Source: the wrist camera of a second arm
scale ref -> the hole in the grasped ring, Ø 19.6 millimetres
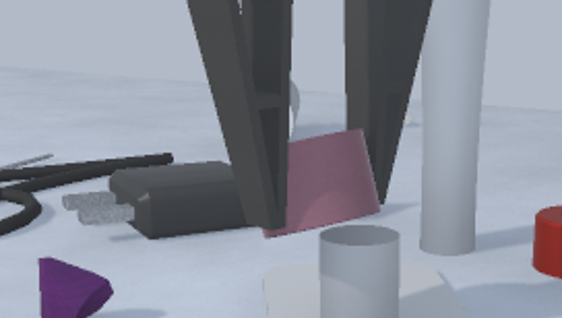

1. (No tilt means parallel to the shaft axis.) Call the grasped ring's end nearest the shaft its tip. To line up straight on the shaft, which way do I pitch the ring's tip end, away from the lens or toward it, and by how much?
Away from the lens, 13°

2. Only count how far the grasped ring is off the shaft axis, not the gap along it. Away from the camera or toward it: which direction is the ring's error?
Toward the camera.

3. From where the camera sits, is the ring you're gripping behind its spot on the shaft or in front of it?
In front

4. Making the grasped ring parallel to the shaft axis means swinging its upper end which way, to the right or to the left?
Right
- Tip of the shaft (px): (359, 234)
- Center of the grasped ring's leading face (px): (322, 225)
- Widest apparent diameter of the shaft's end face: 81 px
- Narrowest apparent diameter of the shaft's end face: 21 px
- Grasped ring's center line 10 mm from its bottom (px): (312, 180)
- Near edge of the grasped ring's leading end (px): (318, 227)
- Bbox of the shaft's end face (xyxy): [319, 224, 399, 245]
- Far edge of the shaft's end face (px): (358, 224)
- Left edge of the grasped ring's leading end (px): (264, 238)
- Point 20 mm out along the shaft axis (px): (359, 147)
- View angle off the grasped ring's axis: 88 degrees
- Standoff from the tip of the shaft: 4.1 mm
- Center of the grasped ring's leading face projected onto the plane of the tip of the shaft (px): (323, 243)
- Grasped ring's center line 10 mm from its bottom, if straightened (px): (322, 180)
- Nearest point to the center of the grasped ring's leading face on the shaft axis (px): (359, 217)
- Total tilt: 18 degrees
